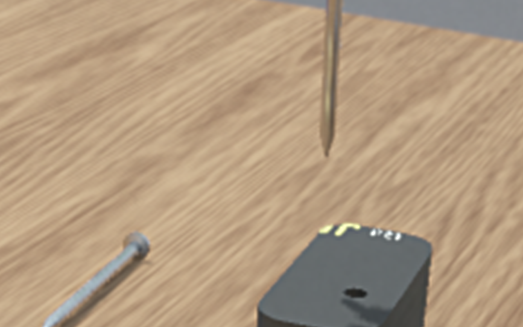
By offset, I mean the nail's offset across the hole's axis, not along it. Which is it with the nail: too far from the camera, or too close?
Too far from the camera, 2 mm.
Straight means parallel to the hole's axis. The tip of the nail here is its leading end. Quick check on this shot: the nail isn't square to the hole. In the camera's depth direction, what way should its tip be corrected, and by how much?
Toward the camera, 3.7°
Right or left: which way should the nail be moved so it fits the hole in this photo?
right
